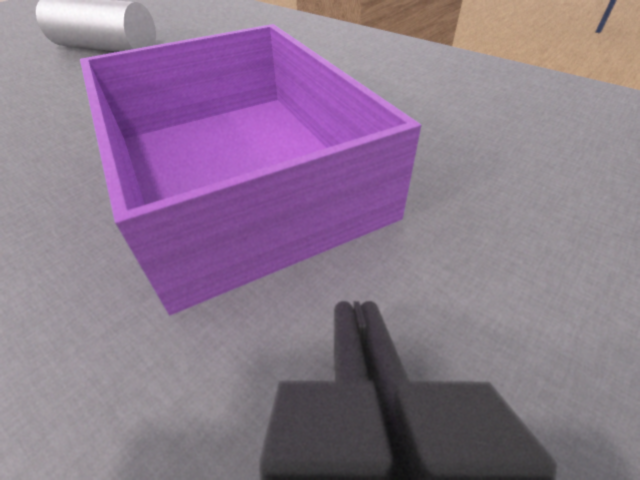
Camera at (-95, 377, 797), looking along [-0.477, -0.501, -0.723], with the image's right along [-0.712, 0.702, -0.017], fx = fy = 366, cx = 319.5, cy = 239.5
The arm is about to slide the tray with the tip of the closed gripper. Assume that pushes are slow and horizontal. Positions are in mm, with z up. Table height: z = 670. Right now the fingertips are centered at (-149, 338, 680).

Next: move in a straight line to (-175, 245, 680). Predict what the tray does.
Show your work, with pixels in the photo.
The push goes from (356, 333) to (254, 185).
In the photo, it goes mostly up.
The center of mass is at (236, 147). Projected to the push's height, it's at (238, 160).
The push's line passes through the center of mass.
Pushing up, through the center of mass, slides it with almost no turn.
Answer: It slides along with almost no turn.

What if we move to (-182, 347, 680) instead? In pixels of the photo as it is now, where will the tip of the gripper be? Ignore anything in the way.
(431, 292)
